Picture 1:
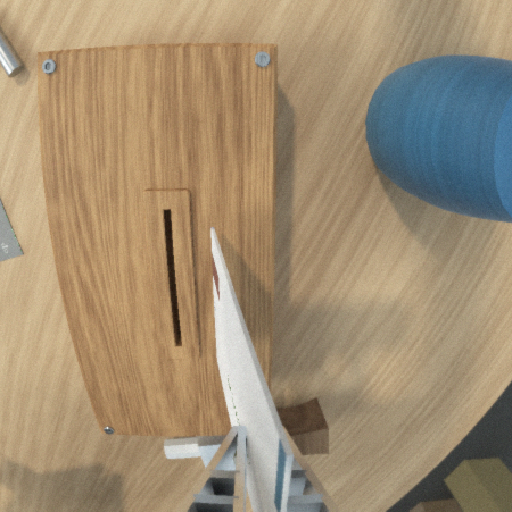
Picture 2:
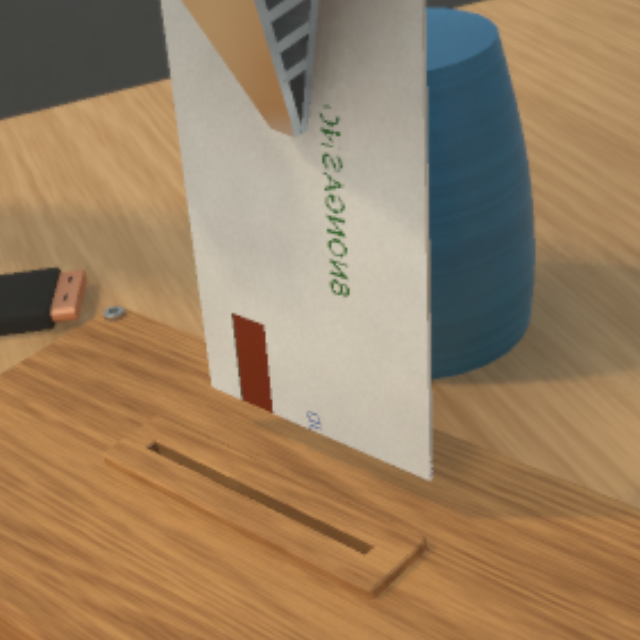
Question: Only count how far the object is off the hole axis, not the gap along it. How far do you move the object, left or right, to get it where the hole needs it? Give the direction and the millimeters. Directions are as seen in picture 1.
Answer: 15.0 mm left
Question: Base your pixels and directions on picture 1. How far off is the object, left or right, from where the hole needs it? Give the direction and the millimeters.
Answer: 15.0 mm right
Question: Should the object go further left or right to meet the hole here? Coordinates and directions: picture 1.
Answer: left
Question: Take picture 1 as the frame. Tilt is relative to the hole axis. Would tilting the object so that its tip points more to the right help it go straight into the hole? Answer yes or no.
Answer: yes
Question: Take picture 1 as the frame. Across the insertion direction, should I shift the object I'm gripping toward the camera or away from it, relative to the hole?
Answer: I should shift it toward the camera.
